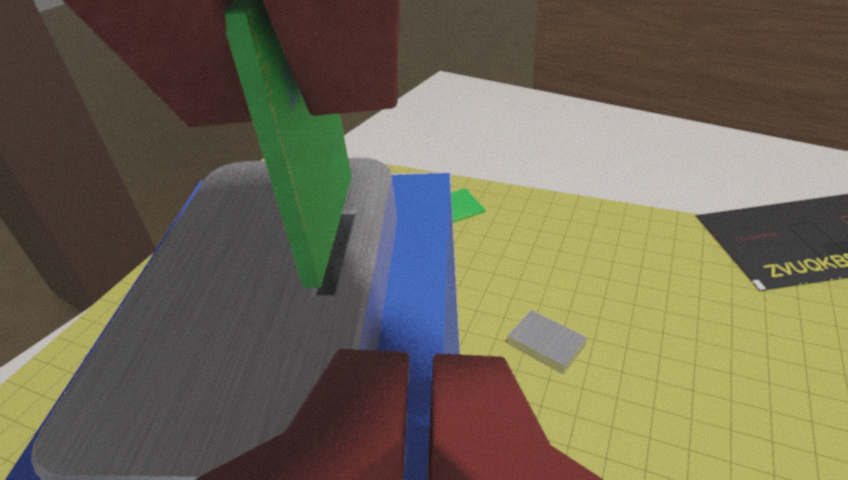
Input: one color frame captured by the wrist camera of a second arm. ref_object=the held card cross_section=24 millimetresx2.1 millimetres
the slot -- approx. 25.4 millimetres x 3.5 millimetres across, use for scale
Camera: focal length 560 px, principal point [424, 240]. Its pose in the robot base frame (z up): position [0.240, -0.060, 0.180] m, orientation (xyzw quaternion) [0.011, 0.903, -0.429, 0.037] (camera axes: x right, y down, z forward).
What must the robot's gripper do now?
Shift the held card 28.3 mm away from the camera. Then slide it straight in.
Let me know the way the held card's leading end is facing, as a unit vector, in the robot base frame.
[-0.01, 0.00, -1.00]
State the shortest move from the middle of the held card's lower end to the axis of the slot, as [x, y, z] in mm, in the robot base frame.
[7.6, -27.2, 0.0]
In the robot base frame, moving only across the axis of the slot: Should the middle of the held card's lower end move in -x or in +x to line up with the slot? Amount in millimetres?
+x, 7.6 mm
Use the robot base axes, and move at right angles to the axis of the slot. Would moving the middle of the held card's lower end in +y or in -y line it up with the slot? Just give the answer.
-y
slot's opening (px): [336, 248]
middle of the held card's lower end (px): [330, 227]
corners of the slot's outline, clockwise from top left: [338, 211], [354, 211], [333, 293], [315, 293]
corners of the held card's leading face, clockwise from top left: [338, 178], [352, 177], [320, 289], [303, 289]
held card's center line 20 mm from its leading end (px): [297, 87]
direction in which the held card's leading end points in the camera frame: [0.08, 0.77, 0.63]
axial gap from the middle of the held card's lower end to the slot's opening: 26.4 mm
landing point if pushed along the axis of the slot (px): [359, 353]
